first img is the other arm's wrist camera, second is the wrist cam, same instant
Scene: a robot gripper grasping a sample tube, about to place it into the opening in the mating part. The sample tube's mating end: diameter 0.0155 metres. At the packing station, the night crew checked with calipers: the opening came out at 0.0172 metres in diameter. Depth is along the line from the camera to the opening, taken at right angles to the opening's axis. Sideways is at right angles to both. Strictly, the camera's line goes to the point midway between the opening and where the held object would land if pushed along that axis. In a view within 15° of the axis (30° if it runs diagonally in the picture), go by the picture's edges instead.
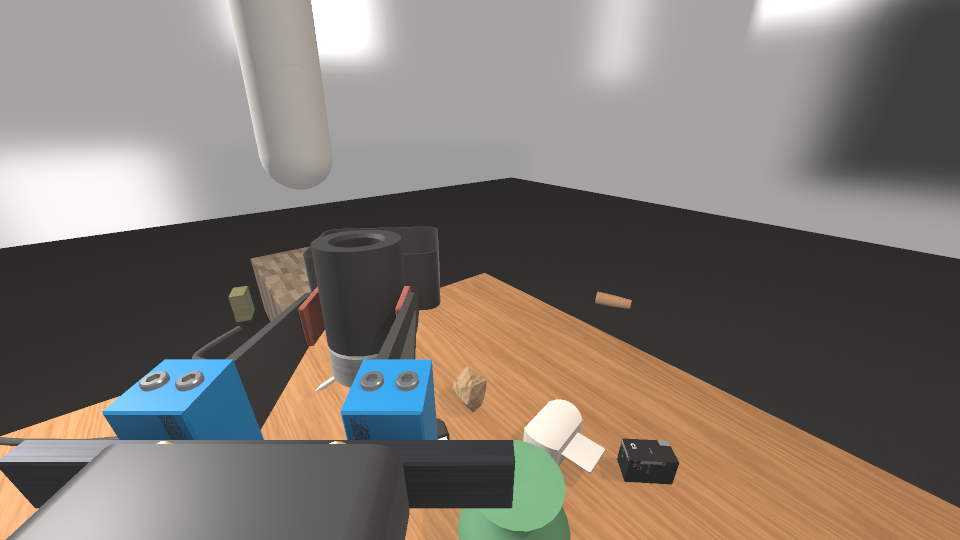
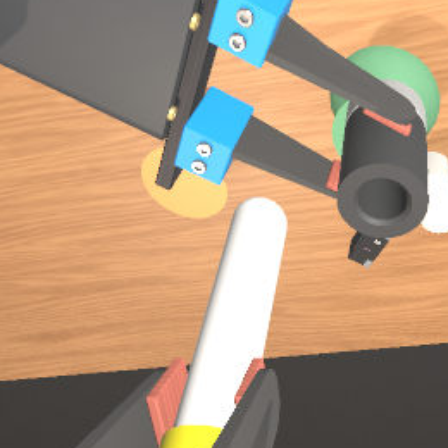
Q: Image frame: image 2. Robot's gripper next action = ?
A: Shift the sample tube 3.67 cm to the right and 0.87 cm further from the camera. Then push it straight in.
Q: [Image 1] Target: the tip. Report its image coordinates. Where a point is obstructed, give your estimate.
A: (302, 188)
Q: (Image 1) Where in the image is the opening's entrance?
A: (357, 239)
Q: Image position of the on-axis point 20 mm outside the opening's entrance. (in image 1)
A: (350, 184)
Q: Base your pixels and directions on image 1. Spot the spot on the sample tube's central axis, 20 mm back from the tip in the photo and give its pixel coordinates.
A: (287, 98)
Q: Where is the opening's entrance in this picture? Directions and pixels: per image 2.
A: (382, 203)
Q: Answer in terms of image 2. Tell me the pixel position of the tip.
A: (263, 207)
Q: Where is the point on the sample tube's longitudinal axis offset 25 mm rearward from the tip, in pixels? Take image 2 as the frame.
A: (249, 266)
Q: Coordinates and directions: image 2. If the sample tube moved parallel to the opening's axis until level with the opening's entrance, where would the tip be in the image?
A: (274, 162)
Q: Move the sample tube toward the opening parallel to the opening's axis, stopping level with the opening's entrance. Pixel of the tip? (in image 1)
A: (317, 276)
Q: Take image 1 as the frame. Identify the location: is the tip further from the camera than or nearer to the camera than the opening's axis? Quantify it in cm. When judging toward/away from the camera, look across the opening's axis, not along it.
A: 3.54 cm nearer
